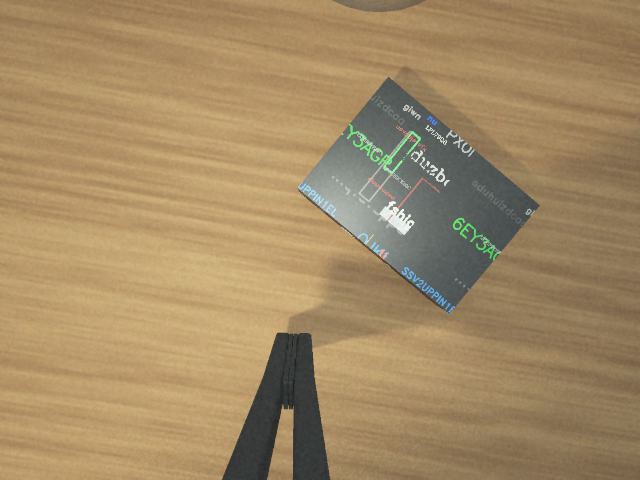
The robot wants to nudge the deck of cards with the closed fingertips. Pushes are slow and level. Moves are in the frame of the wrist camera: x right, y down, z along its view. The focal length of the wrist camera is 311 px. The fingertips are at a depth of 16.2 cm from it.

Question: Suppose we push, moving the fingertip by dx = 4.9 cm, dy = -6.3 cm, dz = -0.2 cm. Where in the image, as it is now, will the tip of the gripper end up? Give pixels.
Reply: (388, 224)

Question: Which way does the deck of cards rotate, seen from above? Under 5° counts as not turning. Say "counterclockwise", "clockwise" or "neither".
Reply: neither
